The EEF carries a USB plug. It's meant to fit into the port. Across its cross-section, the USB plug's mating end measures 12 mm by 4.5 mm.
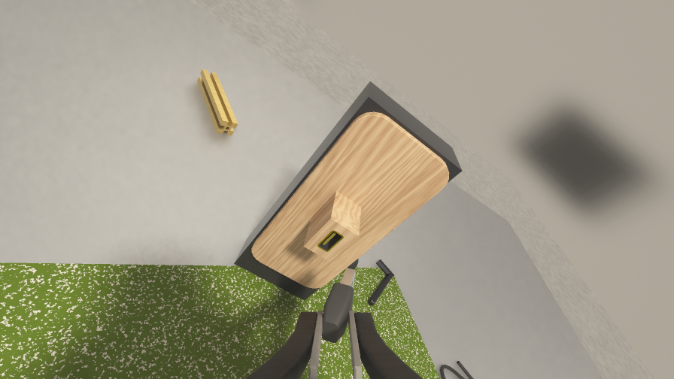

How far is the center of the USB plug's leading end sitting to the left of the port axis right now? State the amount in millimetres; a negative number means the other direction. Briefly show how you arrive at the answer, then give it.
Tip at [350, 278], port at [330, 241]
Gap along the axis ≈ 10.2 mm
Pushed straight in, it lands at [351, 261]
Its miss has a component of 24.2 px right
Scale that way ≈ 2.07 px/mm
Offset = 24.2 / 2.07 = 11.7 mm
Answer: -11.7
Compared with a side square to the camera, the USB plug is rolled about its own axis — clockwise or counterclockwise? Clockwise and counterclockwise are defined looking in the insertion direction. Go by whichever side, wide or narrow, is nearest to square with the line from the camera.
Counterclockwise
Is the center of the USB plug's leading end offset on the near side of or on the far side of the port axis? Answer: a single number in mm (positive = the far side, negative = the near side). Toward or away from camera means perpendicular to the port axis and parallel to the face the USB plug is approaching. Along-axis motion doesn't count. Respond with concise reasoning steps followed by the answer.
Tip at [350, 278], port at [330, 241]
Gap along the axis ≈ 10.2 mm
Pushed straight in, it lands at [351, 261]
Its miss has a component of 16.8 px to the far side
Scale that way ≈ 1.44 px/mm
Offset = 16.8 / 1.44 = 11.7 mm
Answer: 11.7
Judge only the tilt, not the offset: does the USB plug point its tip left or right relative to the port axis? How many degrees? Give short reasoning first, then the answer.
Tip at [350, 278]
30 mm back along its center line: [329, 331]
If it were straight, that would be at [343, 341]
The difference has a component of 15.3 px left
At about 2.61 px/mm, that's 15.3 / 2.61 = 5.9 mm
Its rear end leans asin(5.9 / 30) = 11° that way, so its tip points right
Answer: Right, 11°
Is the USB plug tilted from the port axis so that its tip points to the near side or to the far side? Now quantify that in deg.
Far side, 7°
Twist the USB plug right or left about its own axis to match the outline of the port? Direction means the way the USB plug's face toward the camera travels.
Right
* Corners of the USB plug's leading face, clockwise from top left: [346, 267], [355, 269], [353, 288], [344, 286]
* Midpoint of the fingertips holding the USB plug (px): [335, 317]
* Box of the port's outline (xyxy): [318, 231, 342, 251]
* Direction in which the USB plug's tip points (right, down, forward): [0.29, -0.43, 0.85]
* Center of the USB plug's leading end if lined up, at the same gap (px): [327, 257]
